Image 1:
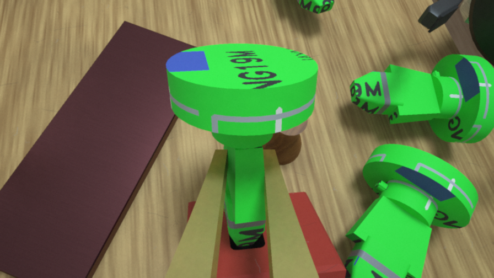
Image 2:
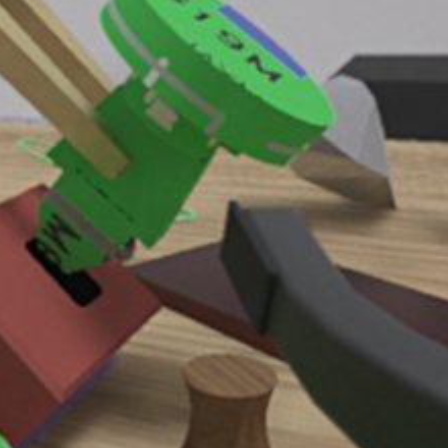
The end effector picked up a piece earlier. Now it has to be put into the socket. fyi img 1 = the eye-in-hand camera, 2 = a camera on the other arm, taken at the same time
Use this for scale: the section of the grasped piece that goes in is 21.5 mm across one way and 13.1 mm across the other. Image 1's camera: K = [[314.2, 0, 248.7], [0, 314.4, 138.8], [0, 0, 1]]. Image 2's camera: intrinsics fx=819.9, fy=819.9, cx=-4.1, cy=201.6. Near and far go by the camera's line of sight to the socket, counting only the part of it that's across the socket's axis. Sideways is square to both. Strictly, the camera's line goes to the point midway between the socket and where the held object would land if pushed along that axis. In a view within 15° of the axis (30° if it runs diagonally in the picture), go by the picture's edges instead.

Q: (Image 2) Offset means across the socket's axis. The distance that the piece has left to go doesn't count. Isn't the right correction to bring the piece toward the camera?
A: Yes

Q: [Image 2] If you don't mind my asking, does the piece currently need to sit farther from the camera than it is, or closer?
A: closer
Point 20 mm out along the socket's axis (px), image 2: [111, 216]

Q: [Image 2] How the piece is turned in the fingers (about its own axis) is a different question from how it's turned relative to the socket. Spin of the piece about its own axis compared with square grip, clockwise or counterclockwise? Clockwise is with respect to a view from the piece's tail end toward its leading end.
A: Counterclockwise
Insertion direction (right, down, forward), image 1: [0.01, 0.90, 0.43]
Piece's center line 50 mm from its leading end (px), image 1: [241, 118]
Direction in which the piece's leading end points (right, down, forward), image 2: [-0.49, 0.68, 0.55]

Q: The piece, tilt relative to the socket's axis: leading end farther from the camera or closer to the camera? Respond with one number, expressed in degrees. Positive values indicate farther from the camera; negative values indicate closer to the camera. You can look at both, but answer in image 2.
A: 0
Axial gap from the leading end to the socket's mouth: 0.7 mm
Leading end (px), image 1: [243, 234]
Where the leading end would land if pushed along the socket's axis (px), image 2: [55, 255]
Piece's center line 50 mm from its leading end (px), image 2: [178, 105]
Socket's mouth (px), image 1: [245, 229]
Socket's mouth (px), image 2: [64, 268]
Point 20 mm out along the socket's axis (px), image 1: [244, 187]
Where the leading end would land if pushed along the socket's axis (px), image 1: [243, 236]

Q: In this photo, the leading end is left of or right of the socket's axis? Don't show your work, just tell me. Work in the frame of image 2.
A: Left
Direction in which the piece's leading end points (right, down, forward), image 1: [0.00, 0.89, 0.46]

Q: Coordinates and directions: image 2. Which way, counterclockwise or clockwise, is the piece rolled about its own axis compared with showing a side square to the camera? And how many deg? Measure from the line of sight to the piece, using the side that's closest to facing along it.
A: Clockwise, 7°
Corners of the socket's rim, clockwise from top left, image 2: [20, 244], [47, 229], [106, 291], [81, 310]
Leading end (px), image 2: [57, 254]

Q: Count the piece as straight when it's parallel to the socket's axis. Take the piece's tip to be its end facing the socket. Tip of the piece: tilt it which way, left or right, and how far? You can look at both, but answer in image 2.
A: 2° to the left

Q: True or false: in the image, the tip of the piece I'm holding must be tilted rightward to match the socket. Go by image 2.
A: False
